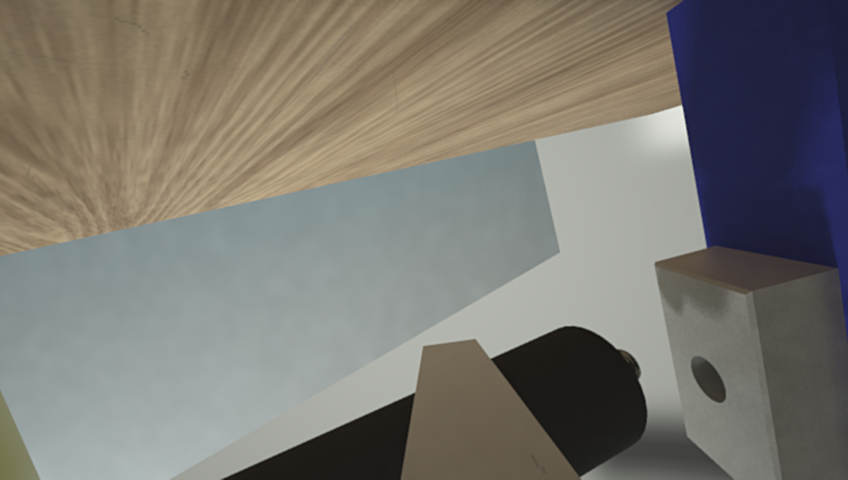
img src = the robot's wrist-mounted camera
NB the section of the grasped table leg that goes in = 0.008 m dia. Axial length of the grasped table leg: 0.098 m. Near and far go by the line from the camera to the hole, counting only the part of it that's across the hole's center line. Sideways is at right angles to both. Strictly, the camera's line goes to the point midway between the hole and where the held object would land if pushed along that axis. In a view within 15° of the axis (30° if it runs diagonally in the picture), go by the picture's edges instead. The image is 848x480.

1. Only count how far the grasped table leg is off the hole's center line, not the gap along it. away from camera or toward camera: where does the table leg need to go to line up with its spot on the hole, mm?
toward camera, 3.0 mm

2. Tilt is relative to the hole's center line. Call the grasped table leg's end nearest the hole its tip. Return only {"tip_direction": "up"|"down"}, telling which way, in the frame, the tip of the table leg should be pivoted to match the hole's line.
{"tip_direction": "down"}

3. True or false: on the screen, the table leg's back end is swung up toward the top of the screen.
False

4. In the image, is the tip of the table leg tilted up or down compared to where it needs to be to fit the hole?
up

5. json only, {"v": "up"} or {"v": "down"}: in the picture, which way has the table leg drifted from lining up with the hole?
{"v": "up"}

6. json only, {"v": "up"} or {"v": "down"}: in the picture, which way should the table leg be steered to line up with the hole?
{"v": "down"}

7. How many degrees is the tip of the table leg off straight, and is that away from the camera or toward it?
28.4°, away from the camera

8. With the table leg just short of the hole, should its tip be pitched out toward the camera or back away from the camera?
Out toward the camera

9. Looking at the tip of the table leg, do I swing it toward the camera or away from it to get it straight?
Toward
